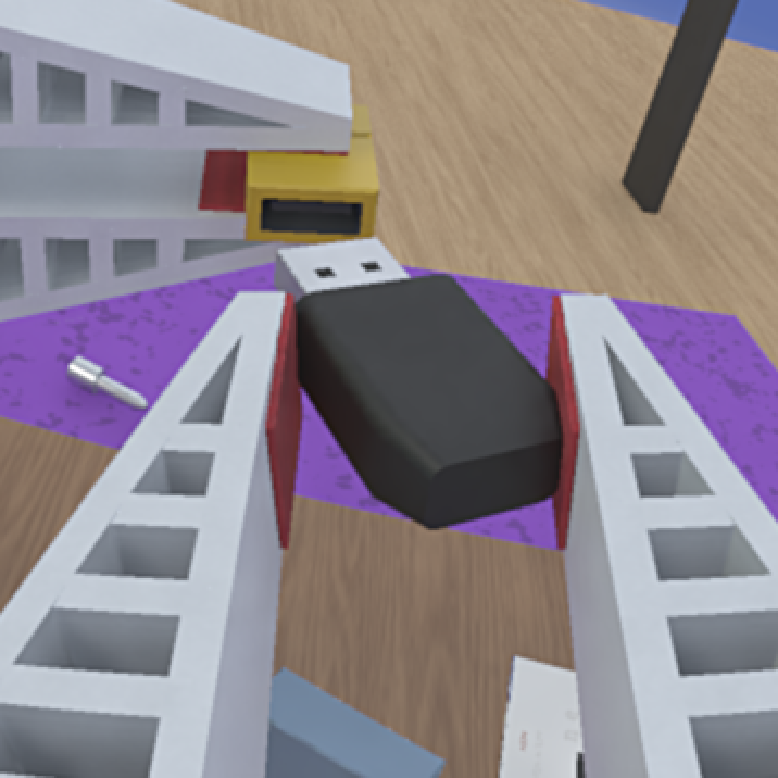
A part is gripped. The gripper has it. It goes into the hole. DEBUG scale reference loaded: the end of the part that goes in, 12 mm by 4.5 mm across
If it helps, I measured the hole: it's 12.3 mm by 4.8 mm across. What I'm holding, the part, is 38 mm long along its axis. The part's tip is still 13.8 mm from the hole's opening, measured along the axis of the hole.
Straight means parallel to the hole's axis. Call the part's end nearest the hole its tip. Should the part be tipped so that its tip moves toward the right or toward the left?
Its tip should move toward the right.

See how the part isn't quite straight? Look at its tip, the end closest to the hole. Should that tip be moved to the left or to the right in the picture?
Right

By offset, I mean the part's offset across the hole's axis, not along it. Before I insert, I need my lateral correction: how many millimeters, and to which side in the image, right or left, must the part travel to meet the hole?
1 mm, left

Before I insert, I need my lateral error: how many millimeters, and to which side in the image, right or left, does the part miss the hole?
1 mm, right

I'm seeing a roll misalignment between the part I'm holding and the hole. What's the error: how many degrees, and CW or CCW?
2° CW

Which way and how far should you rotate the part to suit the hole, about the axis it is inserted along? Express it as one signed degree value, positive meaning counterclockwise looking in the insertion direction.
+2°

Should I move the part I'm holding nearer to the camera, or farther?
I should move it farther.

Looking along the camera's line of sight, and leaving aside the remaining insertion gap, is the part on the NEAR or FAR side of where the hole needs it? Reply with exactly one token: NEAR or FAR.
NEAR

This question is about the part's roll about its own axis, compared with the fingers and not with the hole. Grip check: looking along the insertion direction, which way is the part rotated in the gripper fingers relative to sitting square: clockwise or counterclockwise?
Clockwise

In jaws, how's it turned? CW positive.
+9°
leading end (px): (325, 260)
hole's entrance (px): (311, 217)
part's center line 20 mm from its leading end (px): (405, 365)
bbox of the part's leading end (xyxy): [272, 236, 377, 284]
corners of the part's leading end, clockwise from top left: (275, 248), (377, 236), (372, 271), (272, 284)
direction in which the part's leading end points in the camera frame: [-0.49, -0.44, 0.75]
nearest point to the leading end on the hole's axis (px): (314, 283)
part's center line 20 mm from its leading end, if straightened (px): (333, 378)
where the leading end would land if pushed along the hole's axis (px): (321, 195)
